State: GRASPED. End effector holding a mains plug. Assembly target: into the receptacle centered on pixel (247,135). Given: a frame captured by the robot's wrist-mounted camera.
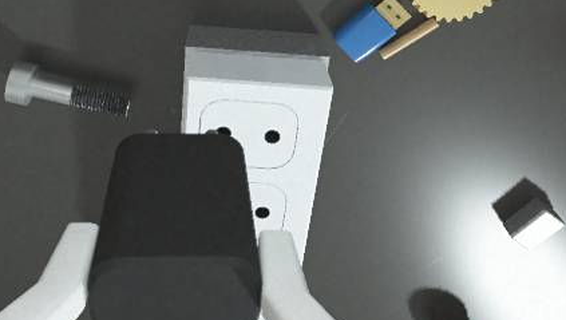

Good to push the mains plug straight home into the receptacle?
No. Swing the mains plug's tail end 3° to the left, pivoting on its tip. Twist it 3° clockwise, as seen from its tail end. Move the mains plug 23.1 mm to the right and 21.7 mm away from the viewer. Then slide it straight in.
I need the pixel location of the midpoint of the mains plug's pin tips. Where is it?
(181, 133)
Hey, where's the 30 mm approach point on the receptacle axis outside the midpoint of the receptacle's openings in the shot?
(250, 186)
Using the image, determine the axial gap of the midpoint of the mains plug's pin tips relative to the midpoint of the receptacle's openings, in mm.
32.6 mm
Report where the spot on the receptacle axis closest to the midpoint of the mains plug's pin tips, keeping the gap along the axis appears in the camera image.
(251, 191)
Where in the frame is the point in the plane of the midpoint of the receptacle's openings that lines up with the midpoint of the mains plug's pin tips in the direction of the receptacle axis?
(188, 83)
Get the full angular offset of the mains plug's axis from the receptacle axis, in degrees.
3°
